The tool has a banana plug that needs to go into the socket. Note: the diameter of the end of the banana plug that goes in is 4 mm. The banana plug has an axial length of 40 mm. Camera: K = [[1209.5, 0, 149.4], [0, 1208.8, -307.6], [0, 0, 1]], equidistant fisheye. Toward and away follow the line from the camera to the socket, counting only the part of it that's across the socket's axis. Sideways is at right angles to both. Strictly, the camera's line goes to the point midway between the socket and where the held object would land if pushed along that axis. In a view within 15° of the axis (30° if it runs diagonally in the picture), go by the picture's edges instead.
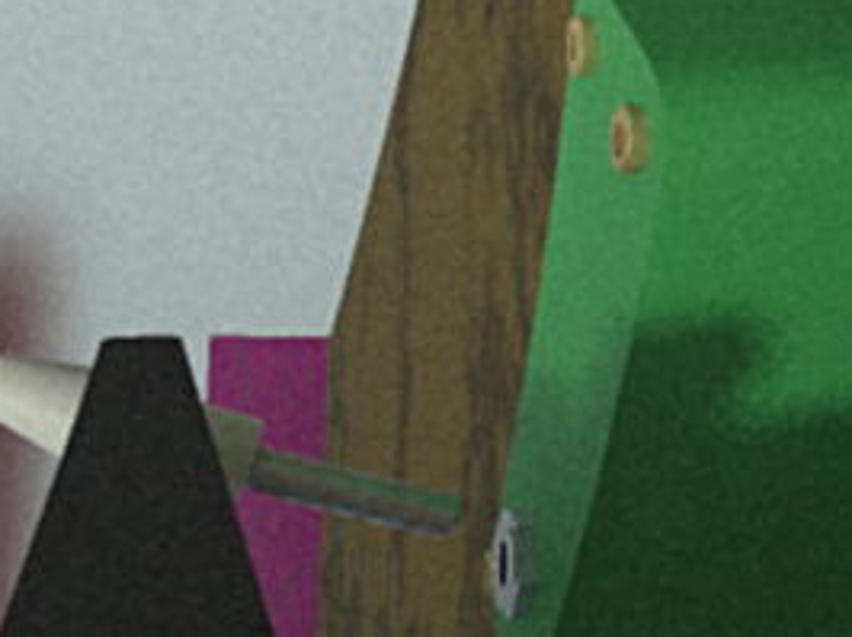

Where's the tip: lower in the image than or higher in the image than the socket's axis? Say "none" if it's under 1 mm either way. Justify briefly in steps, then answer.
Tip at [456, 517], socket at [503, 564]
Gap along the axis ≈ 5.2 mm
Pushed straight in, it lands at [518, 514]
Its miss has a component of 48.6 px up in the image
Scale that way ≈ 10.99 px/mm
Offset = 48.6 / 10.99 = 4.4 mm
=> Higher
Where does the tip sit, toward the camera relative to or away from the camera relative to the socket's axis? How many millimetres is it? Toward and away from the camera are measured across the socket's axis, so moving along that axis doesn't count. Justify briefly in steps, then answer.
Tip at [456, 517], socket at [503, 564]
Gap along the axis ≈ 5.2 mm
Pushed straight in, it lands at [518, 514]
Its miss has a component of 15.1 px toward the camera
Scale that way ≈ 2.18 px/mm
Offset = 15.1 / 2.18 = 6.9 mm
=> Toward, 6.9 mm
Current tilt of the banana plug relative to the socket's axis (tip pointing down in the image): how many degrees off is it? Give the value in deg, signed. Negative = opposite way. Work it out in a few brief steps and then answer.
Tip at [456, 517]
30 mm back along its center line: [105, 421]
If it were straight, that would be at [89, 510]
The difference has a component of 87.9 px up in the image
At about 11.44 px/mm, that's 87.9 / 11.44 = 7.7 mm
Its tail end leans asin(7.7 / 30) = 15° that way, so its tip points down in the image
=> 15
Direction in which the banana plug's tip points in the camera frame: [0.95, 0.27, -0.18]
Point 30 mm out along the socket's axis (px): [155, 564]
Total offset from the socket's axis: 8.2 mm
